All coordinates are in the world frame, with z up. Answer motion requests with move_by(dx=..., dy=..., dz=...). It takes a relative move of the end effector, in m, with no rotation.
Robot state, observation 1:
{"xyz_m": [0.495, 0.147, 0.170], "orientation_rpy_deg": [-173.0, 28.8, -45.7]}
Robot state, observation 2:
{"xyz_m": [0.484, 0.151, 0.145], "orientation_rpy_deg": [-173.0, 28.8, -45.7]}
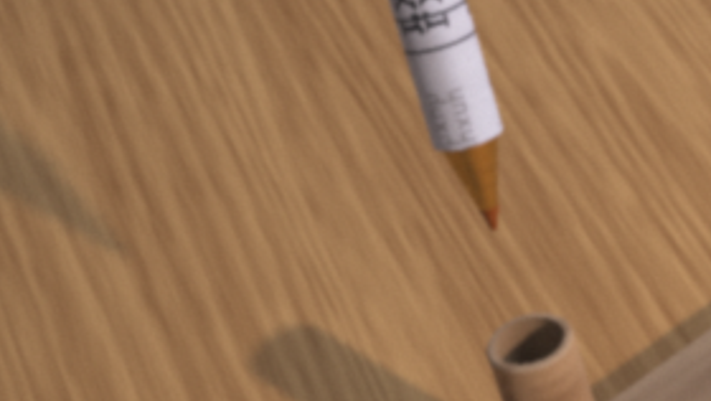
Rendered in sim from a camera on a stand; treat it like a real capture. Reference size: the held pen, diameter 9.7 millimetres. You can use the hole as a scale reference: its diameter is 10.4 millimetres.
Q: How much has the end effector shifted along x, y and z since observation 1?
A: [-0.011, 0.004, -0.025]

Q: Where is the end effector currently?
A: [0.484, 0.151, 0.145]
